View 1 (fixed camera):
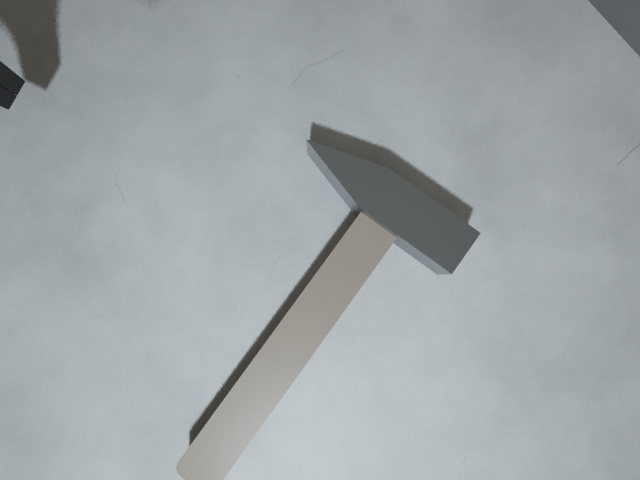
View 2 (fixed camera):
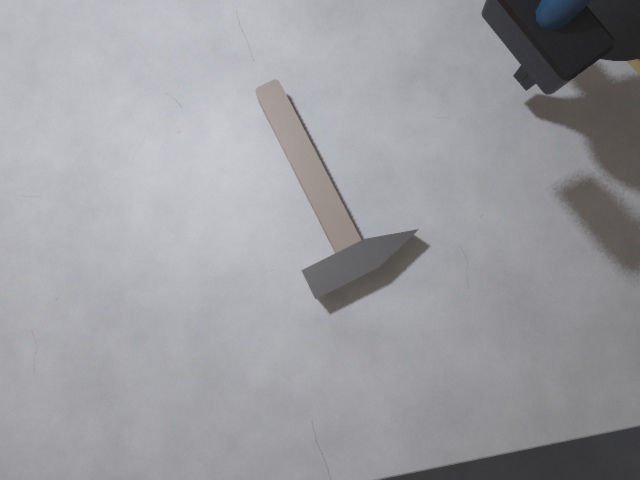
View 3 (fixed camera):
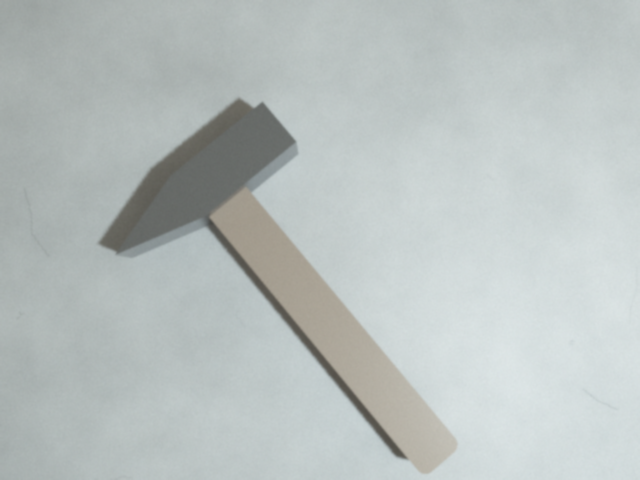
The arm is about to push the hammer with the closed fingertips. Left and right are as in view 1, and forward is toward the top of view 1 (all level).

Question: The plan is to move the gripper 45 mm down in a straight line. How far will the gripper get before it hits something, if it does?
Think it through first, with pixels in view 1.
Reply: Path of the gripper's tip: (4, 89) to (65, 125)
Height above the table: 31 mm to -13 mm
After 31 mm, a finger hits the table at (59, 121).
Answer: About 31 mm
